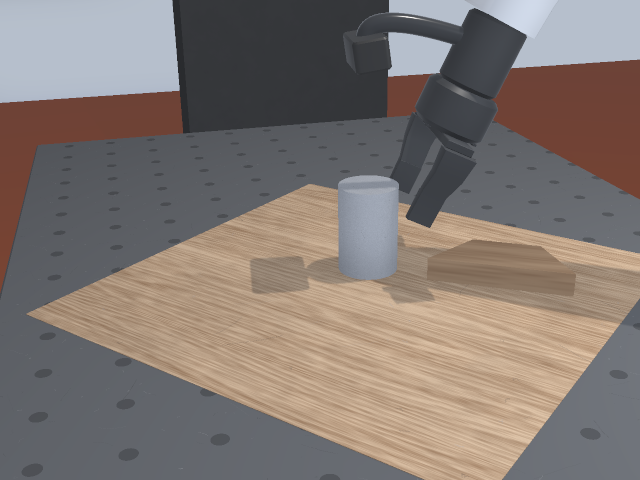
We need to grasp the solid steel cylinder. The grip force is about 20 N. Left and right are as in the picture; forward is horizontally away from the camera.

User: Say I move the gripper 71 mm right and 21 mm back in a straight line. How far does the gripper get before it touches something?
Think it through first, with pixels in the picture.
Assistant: Path of the gripper's tip: (407, 204) to (502, 212)
Height above the table: 52 mm to 52 mm
Nothing is in the way.
Answer: All the way
